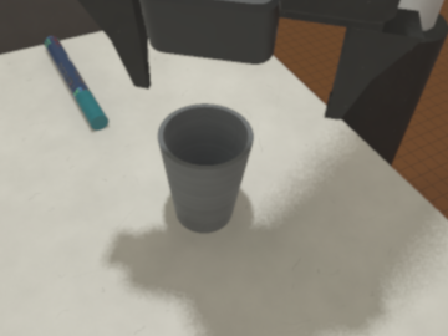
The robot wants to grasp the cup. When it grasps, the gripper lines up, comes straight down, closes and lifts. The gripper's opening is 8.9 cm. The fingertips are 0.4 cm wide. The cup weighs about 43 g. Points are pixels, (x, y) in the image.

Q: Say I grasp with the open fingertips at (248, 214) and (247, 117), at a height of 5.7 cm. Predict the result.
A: It slips out as the fingers close.
